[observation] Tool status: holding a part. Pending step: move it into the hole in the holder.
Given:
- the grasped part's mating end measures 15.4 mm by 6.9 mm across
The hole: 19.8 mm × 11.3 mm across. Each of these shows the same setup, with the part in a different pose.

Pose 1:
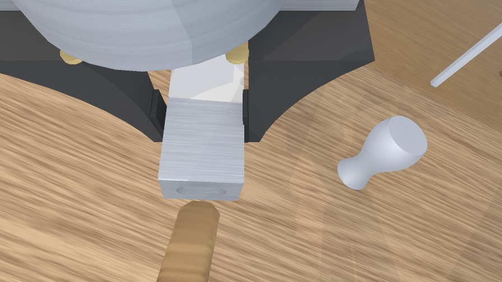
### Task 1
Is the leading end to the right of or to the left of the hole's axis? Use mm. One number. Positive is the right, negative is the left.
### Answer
0

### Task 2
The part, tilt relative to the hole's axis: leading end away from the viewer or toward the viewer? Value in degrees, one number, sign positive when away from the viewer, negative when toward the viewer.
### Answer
25

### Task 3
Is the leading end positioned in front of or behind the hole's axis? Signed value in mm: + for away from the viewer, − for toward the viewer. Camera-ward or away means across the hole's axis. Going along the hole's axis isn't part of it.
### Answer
-2
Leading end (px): (201, 205)
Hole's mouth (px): (201, 191)

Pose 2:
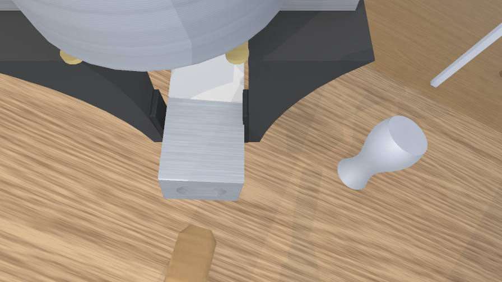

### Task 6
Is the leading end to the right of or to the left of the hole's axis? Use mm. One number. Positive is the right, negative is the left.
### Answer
1

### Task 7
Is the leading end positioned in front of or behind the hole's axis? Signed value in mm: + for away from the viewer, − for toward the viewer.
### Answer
6
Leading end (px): (200, 228)
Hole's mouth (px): (201, 191)

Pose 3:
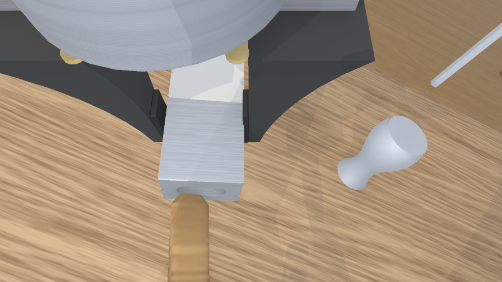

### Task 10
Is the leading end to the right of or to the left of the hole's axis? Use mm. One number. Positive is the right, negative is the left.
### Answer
-4

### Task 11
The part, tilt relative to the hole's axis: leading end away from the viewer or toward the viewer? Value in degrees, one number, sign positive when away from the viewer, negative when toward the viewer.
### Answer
-1

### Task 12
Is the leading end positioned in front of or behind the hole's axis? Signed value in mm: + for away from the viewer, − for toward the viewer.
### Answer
4
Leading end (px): (190, 195)
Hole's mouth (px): (201, 191)

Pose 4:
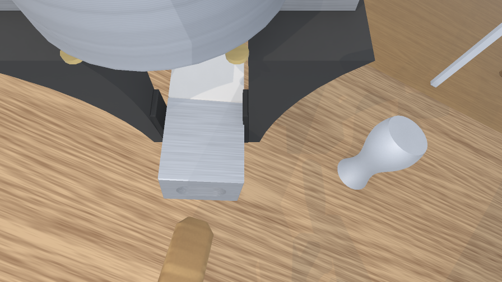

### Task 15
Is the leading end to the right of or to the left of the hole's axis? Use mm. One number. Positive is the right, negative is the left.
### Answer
-1

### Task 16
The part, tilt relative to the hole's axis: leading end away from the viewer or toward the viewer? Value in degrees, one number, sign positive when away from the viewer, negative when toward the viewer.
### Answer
16

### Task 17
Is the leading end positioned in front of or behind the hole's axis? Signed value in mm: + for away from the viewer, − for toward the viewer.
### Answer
6
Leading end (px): (197, 221)
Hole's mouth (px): (201, 191)

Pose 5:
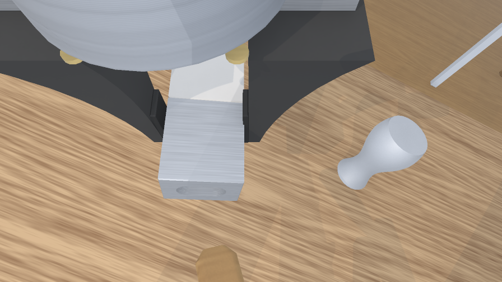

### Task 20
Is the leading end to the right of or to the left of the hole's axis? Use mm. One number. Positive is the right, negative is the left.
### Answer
6

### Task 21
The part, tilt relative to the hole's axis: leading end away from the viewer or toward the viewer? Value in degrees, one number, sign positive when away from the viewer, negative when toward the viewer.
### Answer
16

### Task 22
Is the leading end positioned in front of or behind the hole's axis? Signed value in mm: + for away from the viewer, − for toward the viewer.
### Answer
1
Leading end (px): (214, 249)
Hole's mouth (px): (201, 191)

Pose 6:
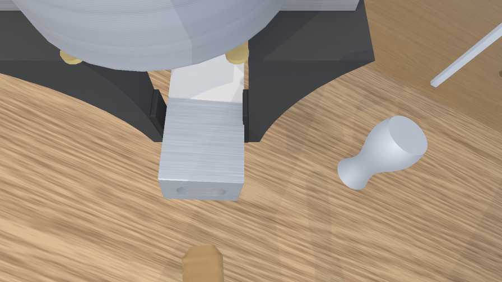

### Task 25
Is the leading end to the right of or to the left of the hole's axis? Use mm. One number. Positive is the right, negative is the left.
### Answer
2

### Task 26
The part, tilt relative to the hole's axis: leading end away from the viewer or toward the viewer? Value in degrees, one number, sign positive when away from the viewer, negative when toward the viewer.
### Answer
-7

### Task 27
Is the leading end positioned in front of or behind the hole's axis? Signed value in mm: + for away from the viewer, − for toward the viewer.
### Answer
6
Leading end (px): (202, 245)
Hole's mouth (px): (201, 191)

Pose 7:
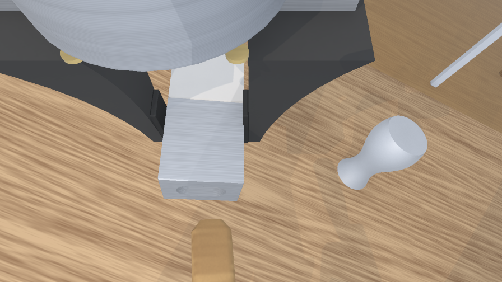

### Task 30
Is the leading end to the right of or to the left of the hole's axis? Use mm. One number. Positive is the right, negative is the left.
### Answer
4

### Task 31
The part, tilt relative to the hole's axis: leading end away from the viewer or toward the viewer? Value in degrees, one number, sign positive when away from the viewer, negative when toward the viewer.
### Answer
7

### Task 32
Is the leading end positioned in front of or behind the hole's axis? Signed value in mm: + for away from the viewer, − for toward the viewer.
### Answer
2
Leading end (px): (211, 221)
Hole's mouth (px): (201, 191)

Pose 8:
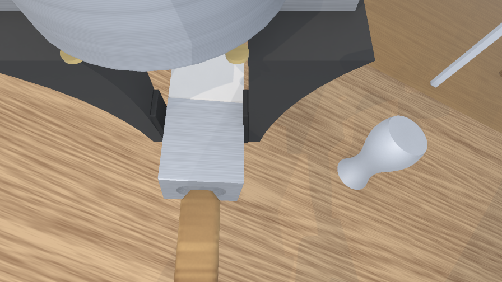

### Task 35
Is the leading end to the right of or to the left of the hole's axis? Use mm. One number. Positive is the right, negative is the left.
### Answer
0

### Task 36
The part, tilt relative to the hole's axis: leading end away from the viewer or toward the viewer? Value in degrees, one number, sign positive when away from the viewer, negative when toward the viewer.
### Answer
0

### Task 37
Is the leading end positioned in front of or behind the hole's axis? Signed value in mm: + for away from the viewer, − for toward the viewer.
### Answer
0
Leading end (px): (201, 191)
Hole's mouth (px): (201, 191)
